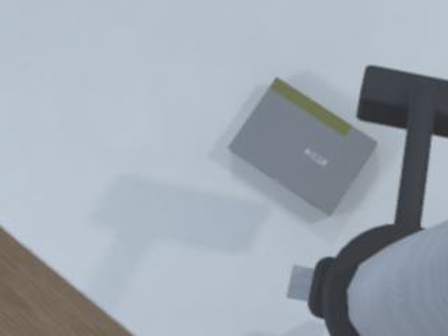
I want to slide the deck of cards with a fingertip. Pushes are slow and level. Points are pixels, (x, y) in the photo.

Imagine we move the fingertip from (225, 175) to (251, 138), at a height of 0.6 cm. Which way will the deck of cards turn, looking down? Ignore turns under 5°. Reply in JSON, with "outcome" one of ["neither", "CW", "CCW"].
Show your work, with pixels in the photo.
In the photo, it goes mostly up.
The center of mass is at (303, 146).
The push's line passes left of the center of mass.
Pushing up, left of the center of mass, turns it clockwise.
Answer: {"outcome": "CW"}
